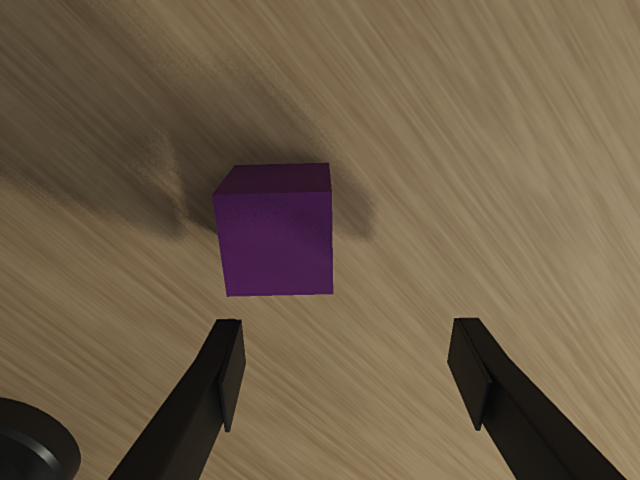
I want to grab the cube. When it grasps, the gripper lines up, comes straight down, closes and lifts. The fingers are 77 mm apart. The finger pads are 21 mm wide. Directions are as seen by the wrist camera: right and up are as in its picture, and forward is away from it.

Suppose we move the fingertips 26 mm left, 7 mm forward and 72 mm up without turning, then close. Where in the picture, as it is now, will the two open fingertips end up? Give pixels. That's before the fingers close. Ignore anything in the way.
[181, 153] and [378, 152]

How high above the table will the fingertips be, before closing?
26 mm

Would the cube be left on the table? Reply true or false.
true

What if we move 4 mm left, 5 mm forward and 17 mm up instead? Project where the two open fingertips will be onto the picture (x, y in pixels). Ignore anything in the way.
[237, 293] and [436, 292]

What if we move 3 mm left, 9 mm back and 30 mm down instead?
[231, 432] and [450, 430]
